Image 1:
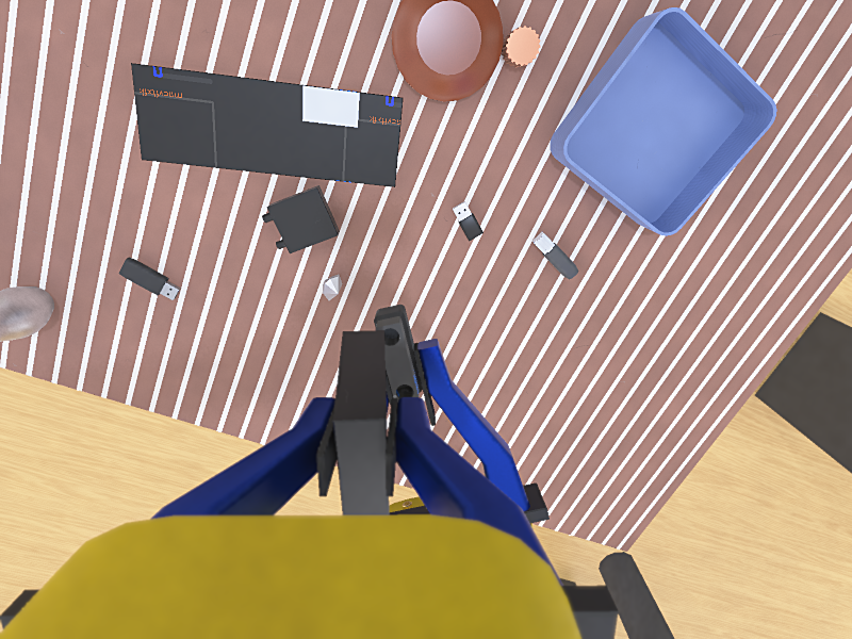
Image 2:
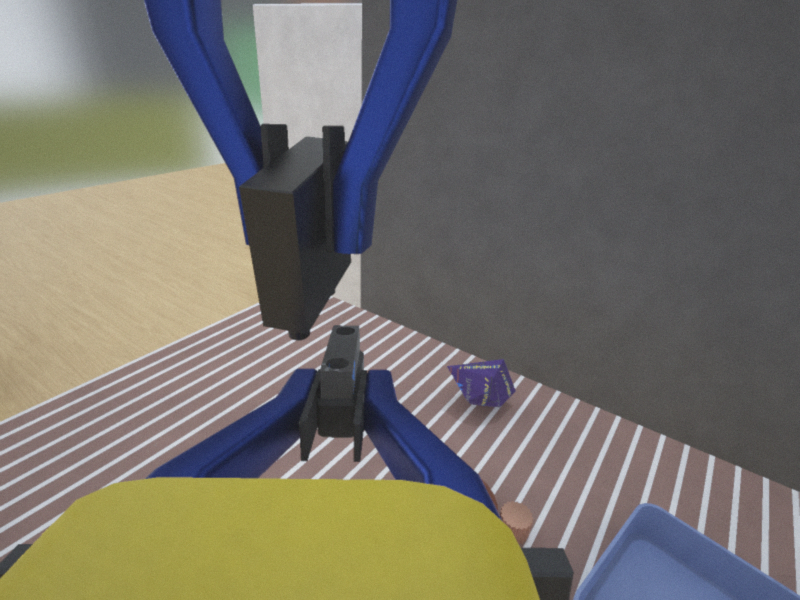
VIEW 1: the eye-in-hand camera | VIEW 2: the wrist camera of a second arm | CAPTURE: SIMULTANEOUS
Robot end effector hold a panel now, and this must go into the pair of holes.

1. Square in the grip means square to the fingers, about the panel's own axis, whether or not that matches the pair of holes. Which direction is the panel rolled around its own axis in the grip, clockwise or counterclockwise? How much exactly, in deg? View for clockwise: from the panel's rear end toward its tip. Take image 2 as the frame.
clockwise, 1°
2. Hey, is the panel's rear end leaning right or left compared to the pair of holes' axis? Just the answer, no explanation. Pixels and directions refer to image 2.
left
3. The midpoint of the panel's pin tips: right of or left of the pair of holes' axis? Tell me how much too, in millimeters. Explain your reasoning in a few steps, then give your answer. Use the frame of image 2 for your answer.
Tip at x=313, y=312, pair of holes at x=341, y=345
Gap along the axis ≈ 9.1 mm
Pushed straight in, it lands at x=314, y=337
Its miss has a component of 26.7 px left
Scale that way ≈ 3.01 px/mm
Offset = 26.7 / 3.01 = 8.9 mm
So: left, 8.9 mm
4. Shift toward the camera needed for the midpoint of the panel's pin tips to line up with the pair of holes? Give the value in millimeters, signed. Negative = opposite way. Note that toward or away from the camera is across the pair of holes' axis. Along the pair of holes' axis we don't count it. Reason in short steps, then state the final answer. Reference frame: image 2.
Image 2: tip at x=313, y=312, pair of holes at x=341, y=345
Image 1: tip at x=366, y=365, pair of holes at x=397, y=365
Let g be the gap along the axis, d the offset away from image 2's camera, and s the offset to the right in image 2
s ≈ -8.8 mm
In image 2 it looks 11.4 mm out along the axis: 0.89 g + 0.45 d + 0.01 s = 11.4
In image 1 it looks 1.0 mm out along the axis: 0.37 g - 0.82 d - 0.43 s = 1.0
Solving: g = 9.1 mm, d = 7.5 mm
So: 7.5
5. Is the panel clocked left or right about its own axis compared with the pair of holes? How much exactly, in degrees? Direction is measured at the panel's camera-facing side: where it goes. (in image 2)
left, 13°
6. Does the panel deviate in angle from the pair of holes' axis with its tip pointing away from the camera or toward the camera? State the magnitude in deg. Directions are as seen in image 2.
away, 15°
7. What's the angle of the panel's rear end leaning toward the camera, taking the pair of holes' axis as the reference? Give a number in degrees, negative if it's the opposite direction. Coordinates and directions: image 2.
15
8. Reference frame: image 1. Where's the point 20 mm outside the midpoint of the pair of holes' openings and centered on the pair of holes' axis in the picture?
x=395, y=386
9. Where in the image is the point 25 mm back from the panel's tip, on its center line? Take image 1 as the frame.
x=365, y=410
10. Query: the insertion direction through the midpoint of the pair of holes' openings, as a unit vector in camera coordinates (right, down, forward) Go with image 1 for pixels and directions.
[-0.02, -0.28, 0.96]
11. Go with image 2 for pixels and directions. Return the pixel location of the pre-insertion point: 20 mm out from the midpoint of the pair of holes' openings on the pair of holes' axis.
x=340, y=288
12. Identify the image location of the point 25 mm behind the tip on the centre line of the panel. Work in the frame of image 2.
x=307, y=247
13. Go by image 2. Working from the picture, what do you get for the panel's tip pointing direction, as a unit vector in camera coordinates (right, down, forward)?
[-0.04, 0.81, 0.59]
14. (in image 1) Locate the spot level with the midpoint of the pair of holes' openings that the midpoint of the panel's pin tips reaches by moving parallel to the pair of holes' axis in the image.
x=369, y=356
